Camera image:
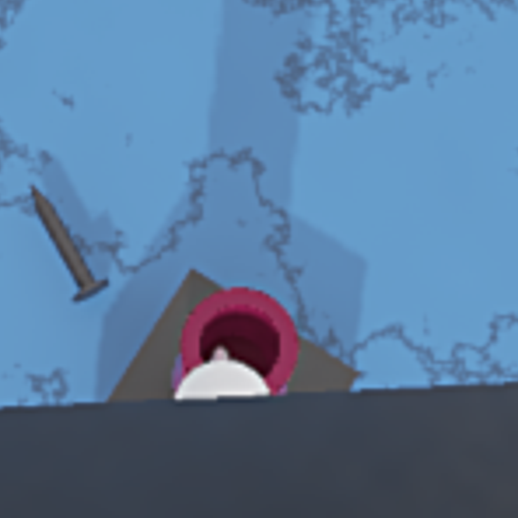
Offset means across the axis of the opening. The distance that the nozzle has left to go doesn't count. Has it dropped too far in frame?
Yes
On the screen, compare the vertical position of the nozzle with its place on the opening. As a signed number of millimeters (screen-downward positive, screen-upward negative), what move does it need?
-3.9 mm
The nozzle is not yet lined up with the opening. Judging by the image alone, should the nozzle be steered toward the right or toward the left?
Toward the right
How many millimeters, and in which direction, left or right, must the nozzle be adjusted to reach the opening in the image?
4.1 mm, right
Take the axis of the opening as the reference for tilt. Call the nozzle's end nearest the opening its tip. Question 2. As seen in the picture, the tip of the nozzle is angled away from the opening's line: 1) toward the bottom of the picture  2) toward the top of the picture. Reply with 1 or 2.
2
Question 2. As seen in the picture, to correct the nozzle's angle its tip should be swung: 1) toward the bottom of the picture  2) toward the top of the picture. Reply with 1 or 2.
1
